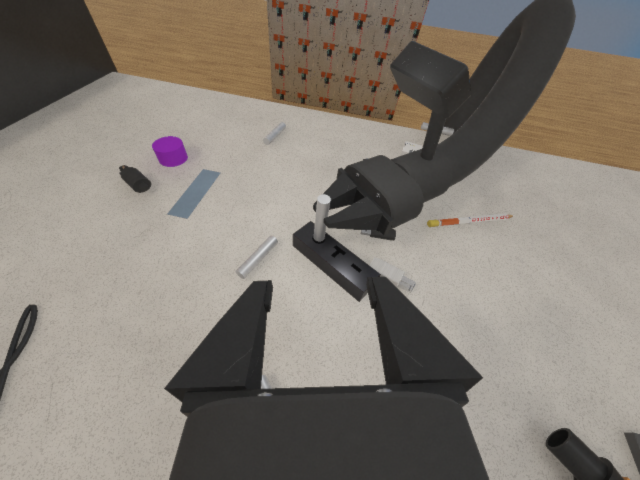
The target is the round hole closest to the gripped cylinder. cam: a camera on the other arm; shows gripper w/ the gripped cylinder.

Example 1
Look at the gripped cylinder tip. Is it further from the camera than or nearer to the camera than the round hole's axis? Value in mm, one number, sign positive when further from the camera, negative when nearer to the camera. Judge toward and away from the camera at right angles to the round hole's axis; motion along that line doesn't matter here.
0.0

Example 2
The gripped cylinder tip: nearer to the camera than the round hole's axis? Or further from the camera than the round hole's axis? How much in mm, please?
0.0 mm

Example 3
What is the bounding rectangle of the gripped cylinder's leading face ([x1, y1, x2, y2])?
[313, 232, 324, 241]

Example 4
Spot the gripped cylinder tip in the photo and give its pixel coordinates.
(319, 236)

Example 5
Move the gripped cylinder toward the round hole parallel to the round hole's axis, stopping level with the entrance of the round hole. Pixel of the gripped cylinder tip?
(318, 238)

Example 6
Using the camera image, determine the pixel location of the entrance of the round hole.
(318, 238)

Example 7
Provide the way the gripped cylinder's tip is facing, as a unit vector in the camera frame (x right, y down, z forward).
[-0.07, 0.61, 0.79]

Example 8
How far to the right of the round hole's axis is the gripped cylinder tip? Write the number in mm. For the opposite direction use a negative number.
0.0

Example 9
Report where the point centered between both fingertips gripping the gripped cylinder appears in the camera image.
(320, 216)

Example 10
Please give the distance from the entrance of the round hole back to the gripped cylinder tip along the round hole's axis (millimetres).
2.7

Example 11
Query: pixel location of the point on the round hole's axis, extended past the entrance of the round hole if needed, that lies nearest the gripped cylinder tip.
(319, 236)

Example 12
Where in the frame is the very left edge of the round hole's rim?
(313, 237)
